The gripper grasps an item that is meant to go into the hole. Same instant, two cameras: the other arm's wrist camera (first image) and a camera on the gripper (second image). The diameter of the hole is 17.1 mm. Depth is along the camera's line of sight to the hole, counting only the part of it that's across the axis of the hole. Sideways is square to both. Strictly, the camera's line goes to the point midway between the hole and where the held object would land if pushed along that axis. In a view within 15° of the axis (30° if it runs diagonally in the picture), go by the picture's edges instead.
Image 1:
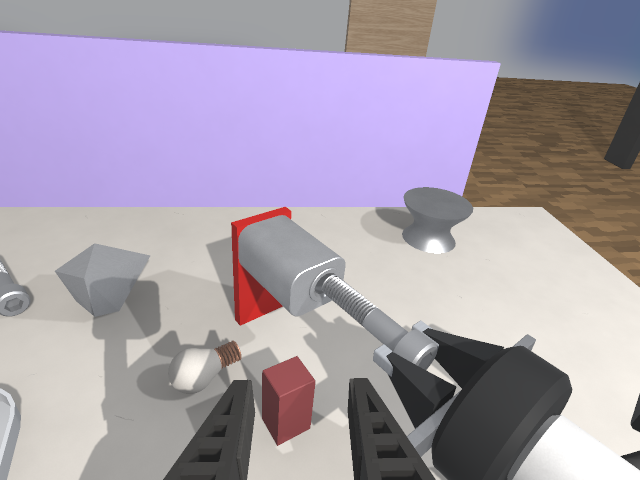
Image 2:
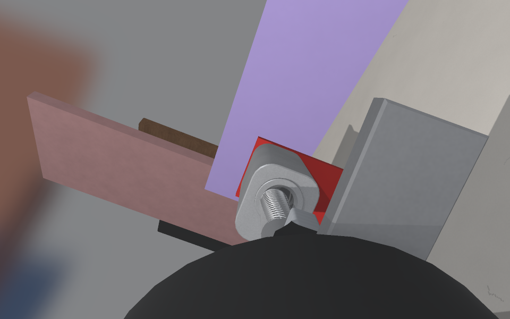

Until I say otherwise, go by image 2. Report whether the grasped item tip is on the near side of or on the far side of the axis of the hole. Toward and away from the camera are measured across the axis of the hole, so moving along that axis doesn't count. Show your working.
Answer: Image 2: tip at (273,201), hole at (279,202)
Image 1: tip at (329,283), hole at (325,285)
Let g be the gap along the axis, d the offset away from image 2's camera, and s the offset to the right in image 2
s ≈ -2.9 mm
In image 2 it looks -1.1 mm out along the axis: 0.35 g + 0.94 d + 0.02 s = -1.1
In image 1 it looks 1.4 mm out along the axis: 0.82 g - 0.09 d + 0.56 s = 1.4
Solving: g = 3.4 mm, d = -2.4 mm
=> near side
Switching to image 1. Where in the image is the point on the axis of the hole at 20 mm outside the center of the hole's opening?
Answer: (344,300)
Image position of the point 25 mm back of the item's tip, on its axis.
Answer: (353,303)
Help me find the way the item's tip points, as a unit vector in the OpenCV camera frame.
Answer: [-0.62, -0.46, 0.63]
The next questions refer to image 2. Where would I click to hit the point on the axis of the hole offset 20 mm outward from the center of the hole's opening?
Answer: (282,215)
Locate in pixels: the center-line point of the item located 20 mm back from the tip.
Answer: (275,215)
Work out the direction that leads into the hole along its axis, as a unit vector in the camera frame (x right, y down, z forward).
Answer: [0.00, -0.21, 0.98]
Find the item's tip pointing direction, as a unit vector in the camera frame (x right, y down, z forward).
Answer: [0.00, -0.21, 0.98]
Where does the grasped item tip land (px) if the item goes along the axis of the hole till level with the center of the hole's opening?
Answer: (273,199)
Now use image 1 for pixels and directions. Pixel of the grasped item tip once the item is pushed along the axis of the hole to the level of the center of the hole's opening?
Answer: (326,281)
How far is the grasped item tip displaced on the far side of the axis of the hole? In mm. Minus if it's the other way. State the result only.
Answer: -2.5
